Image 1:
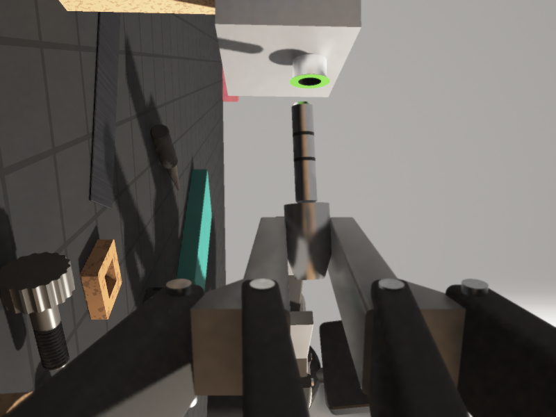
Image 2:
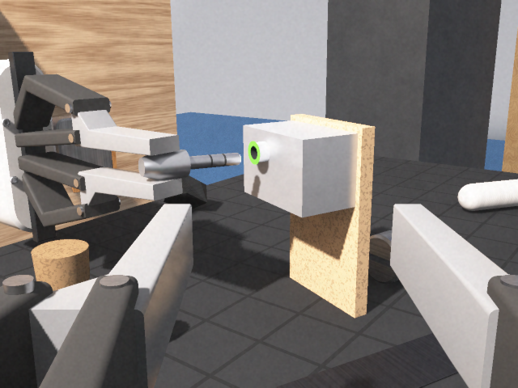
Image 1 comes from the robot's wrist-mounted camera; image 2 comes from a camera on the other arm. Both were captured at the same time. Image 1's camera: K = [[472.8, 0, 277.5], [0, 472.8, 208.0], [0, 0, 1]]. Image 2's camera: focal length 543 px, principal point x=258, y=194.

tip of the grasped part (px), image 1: x=302, y=103
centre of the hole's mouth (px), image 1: x=309, y=81
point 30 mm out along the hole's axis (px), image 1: x=310, y=179
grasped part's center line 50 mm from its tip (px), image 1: x=309, y=272
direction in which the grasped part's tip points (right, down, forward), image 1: [-0.04, -1.00, 0.06]
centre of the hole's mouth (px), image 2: x=254, y=152
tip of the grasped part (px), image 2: x=239, y=158
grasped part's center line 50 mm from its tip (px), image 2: x=144, y=166
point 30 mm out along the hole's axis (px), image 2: x=200, y=159
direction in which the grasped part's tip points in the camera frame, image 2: [0.85, -0.11, 0.52]
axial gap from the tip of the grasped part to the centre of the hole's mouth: 8 mm
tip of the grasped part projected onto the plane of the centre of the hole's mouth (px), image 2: x=251, y=157
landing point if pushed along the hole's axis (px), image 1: x=301, y=78
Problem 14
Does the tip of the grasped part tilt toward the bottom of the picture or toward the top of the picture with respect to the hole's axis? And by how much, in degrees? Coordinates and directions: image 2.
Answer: down, 2°
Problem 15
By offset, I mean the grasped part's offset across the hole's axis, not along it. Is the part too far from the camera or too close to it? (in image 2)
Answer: Too far from the camera, by 3 mm.
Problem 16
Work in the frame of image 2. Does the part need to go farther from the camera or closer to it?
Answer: Closer to the camera, by 3 mm.
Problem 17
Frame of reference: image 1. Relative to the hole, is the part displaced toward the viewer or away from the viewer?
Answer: Toward the viewer
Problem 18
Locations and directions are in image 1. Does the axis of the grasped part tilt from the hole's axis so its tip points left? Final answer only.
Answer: yes
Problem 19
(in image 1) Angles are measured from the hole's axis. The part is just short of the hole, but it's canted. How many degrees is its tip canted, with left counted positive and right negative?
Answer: +2°
